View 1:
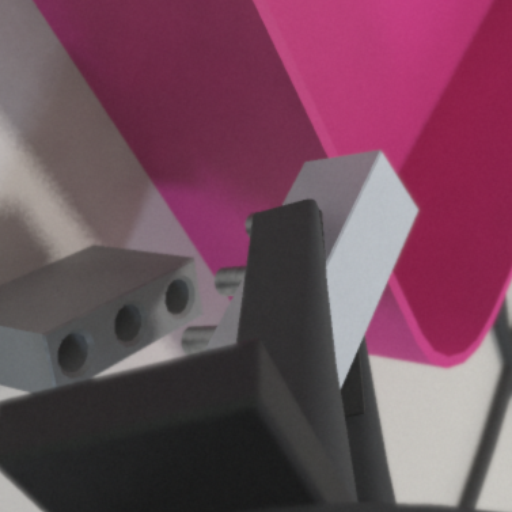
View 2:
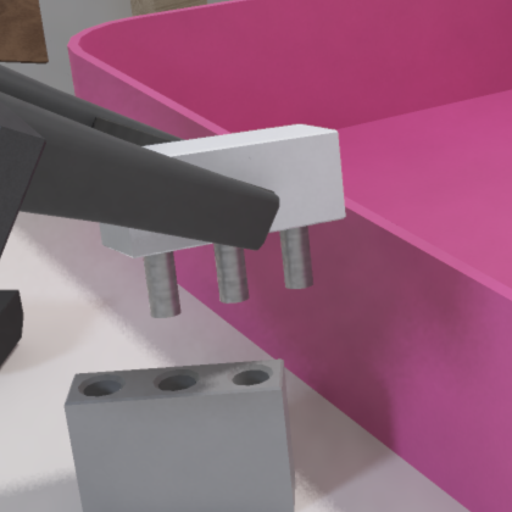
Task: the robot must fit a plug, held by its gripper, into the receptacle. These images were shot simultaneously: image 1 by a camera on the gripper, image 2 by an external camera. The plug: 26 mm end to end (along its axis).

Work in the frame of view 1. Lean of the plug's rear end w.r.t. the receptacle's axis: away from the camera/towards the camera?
Towards
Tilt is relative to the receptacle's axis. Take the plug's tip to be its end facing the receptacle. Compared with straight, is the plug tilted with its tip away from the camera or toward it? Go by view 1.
It's tilted with its tip away from the camera.
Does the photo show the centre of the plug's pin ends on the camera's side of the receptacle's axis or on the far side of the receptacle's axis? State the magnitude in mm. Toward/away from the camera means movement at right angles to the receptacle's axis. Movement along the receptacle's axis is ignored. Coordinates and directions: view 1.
7.1 mm to the far side
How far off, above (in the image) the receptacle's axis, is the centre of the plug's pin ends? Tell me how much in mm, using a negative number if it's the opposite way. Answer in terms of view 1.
9.0
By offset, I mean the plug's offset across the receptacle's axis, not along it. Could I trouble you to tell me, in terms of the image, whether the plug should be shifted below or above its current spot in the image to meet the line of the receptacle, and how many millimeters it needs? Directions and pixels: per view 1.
Below, 9.0 mm
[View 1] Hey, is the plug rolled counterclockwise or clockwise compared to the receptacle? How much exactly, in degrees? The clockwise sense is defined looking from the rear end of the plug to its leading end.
30 deg counterclockwise
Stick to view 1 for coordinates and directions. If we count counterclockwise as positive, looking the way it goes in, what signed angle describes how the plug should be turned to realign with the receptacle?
-30°
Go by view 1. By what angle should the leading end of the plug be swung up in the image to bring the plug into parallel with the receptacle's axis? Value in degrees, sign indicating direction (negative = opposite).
9
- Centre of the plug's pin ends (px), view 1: (224,281)
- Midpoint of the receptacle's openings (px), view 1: (131,323)
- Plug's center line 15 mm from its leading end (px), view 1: (298,276)
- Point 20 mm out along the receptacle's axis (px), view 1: (229,341)
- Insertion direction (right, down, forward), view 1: [-0.82, -0.12, 0.55]
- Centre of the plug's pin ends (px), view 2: (234,299)
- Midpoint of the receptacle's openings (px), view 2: (176,379)
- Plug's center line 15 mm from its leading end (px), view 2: (224,210)
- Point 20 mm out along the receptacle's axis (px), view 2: (161,269)
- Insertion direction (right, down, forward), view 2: [0.01, 0.90, 0.43]
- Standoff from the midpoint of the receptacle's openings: 11.7 mm
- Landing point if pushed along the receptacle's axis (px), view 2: (241,362)
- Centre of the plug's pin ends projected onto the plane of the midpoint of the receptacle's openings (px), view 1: (169,273)
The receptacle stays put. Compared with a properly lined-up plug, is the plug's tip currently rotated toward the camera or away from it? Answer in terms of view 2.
The tip is rotated 10° toward the camera.
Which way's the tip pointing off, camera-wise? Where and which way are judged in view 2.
Toward the camera.
